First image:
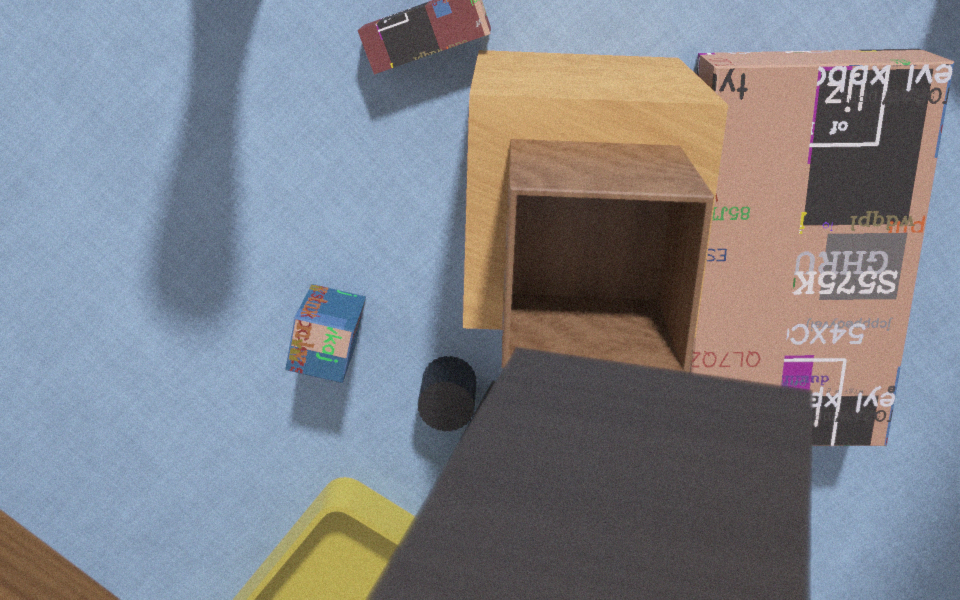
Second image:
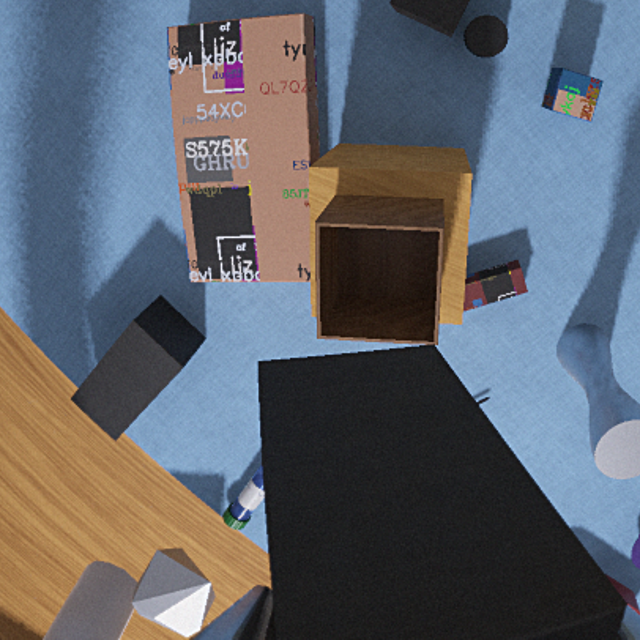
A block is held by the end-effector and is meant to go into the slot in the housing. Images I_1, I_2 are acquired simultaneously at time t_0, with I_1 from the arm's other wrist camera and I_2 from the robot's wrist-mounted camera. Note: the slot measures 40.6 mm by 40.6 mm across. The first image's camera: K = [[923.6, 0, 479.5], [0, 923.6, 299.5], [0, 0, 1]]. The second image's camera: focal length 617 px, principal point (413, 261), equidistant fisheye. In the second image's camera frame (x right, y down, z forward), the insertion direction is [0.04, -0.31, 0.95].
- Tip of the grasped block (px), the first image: (648, 484)
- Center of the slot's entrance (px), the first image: (603, 286)
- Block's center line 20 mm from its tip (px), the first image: (622, 582)
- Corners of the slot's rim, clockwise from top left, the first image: (516, 194), (706, 202), (683, 370), (508, 363)
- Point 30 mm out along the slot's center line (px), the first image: (617, 345)
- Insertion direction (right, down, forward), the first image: [0.03, -0.40, 0.92]
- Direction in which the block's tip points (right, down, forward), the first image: [0.31, -0.42, 0.85]
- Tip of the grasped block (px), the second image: (351, 429)
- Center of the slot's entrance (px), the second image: (377, 285)
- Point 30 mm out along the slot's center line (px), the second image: (368, 320)
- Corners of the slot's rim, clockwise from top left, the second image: (319, 226), (439, 231), (434, 341), (320, 335)
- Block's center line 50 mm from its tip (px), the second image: (402, 582)
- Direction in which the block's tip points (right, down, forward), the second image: [-0.24, -0.26, 0.94]
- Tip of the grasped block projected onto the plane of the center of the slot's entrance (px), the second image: (382, 296)
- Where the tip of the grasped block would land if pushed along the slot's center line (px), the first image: (597, 269)
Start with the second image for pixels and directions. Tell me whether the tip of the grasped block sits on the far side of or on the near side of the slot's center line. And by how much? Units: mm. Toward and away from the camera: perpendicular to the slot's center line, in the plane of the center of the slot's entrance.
Far side, 3.6 mm
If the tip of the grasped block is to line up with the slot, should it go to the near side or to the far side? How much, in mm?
Near side, 3.6 mm
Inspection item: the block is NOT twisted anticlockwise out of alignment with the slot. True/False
False
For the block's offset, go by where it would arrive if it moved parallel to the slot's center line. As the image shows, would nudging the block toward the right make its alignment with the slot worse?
Yes
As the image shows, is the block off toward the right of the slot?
Yes
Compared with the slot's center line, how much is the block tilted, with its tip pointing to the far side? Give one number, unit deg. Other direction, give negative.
+7
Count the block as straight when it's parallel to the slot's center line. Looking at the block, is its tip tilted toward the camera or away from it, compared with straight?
away
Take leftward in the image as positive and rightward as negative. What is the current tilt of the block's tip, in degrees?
15°
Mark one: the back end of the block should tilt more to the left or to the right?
left
